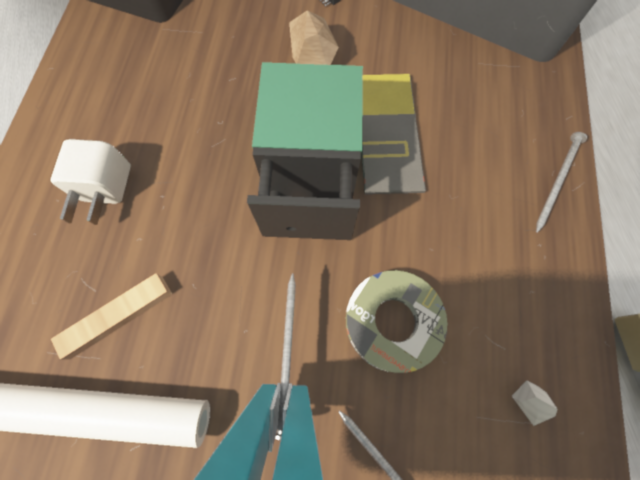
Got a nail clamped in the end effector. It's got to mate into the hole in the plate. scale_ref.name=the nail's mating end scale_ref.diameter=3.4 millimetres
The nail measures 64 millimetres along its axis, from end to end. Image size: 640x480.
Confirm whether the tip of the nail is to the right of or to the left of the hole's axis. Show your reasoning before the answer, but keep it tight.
Tip at [292, 273], hole at [291, 228]
Gap along the axis ≈ 22.4 mm
Pushed straight in, it lands at [296, 225]
Its miss has a component of 4.7 px to the right
Scale that way ≈ 2.17 px/mm
Offset = 4.7 / 2.17 = 2.2 mm
Answer: right
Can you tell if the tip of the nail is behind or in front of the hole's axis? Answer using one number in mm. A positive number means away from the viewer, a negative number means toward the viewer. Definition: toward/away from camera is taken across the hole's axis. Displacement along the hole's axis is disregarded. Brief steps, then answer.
Tip at [292, 273], hole at [291, 228]
Gap along the axis ≈ 22.4 mm
Pushed straight in, it lands at [296, 225]
Its miss has a component of 3.5 px toward the viewer
Scale that way ≈ 0.75 px/mm
Offset = 3.5 / 0.75 = 4.7 mm
Answer: -4.7
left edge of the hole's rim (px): [285, 228]
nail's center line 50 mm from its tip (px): [284, 397]
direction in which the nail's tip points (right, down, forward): [0.05, -0.95, 0.31]
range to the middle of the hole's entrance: 17.2 cm
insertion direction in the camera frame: [0.05, -0.95, 0.32]
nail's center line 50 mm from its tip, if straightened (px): [284, 397]
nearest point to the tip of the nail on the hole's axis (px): [287, 275]
